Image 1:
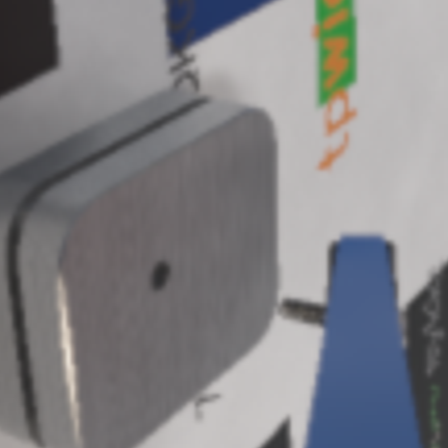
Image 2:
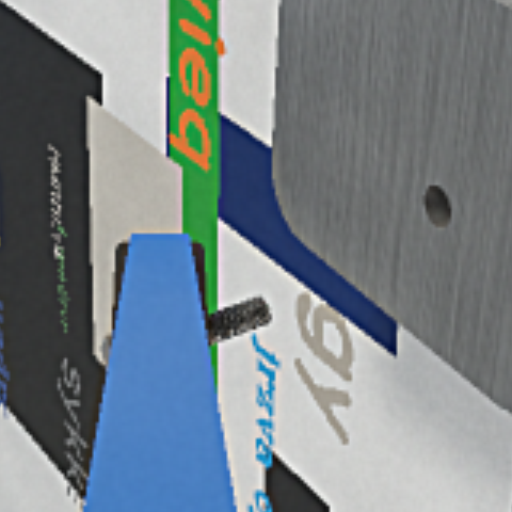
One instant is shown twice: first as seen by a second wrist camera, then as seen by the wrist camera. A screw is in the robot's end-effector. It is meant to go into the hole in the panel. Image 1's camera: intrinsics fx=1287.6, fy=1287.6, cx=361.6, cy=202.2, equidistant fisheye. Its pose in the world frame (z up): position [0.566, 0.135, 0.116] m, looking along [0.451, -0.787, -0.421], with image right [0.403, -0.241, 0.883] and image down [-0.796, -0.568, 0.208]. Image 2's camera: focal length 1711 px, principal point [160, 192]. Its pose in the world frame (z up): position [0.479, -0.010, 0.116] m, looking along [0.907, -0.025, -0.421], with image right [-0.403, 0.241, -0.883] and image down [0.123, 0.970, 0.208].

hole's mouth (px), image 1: [160, 275]
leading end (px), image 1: [284, 308]
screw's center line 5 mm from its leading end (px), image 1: [317, 314]
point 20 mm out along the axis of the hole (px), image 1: [280, 311]
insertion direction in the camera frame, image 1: [-0.88, -0.21, 0.42]
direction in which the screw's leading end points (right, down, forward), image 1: [-0.88, -0.13, 0.46]
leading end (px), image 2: [264, 309]
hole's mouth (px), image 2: [437, 206]
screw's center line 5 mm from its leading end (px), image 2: [219, 326]
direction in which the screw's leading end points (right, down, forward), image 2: [0.88, -0.29, 0.38]
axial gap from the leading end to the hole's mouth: 23.3 mm
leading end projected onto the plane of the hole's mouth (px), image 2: [460, 255]
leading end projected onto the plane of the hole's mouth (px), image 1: [140, 266]
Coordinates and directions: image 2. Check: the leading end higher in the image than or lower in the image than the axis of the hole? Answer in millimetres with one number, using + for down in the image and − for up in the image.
5.4
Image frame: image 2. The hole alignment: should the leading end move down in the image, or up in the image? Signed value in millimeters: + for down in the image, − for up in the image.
-5.4
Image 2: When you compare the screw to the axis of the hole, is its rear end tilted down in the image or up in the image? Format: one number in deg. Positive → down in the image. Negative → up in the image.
4
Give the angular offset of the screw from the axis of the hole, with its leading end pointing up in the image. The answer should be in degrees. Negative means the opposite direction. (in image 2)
4
